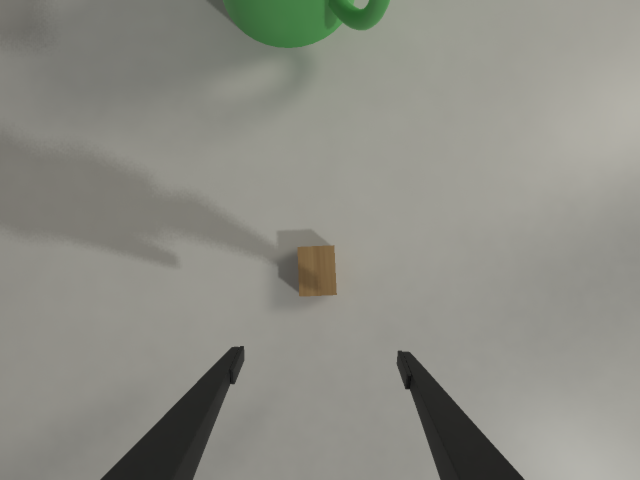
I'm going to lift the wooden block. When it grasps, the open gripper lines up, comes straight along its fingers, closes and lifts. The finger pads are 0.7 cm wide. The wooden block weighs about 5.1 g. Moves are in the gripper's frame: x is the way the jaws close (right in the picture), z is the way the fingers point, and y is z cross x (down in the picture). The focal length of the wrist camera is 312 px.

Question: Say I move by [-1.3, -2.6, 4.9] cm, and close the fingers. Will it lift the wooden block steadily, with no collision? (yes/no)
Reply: no
